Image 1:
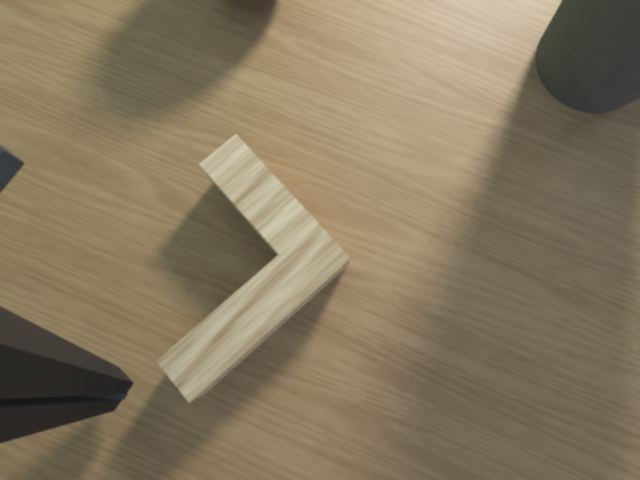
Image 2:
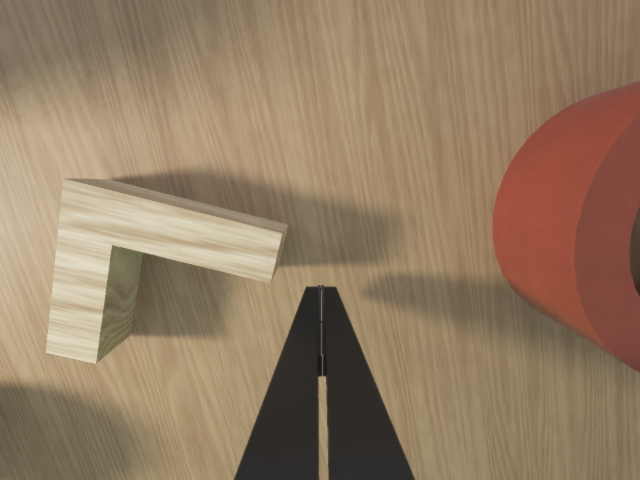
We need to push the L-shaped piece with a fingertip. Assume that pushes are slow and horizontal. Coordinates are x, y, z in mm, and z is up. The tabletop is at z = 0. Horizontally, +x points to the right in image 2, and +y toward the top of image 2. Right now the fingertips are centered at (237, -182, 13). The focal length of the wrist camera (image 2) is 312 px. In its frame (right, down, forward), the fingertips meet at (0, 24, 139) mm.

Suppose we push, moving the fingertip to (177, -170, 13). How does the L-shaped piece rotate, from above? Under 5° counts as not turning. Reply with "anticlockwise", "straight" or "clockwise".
straight

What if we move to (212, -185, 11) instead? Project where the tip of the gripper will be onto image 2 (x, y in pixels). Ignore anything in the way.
(266, 298)

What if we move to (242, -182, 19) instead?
(332, 299)

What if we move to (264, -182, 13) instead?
(382, 294)

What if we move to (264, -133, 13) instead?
(384, 183)
